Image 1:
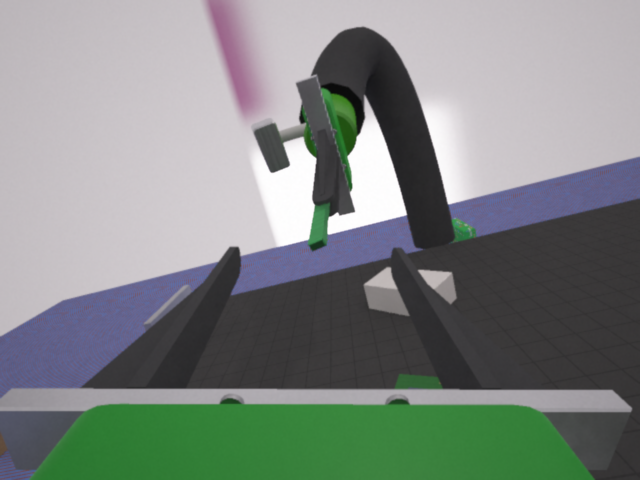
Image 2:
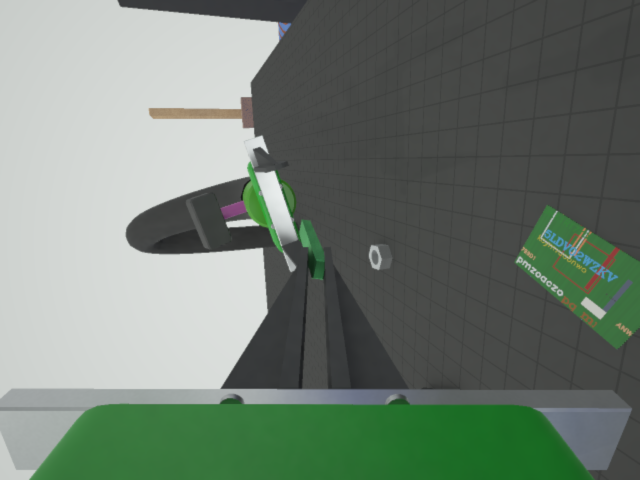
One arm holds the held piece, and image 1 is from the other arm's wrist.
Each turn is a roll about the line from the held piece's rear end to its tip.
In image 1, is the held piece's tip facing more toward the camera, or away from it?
toward

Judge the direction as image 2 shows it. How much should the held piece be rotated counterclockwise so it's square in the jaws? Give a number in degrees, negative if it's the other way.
10.3
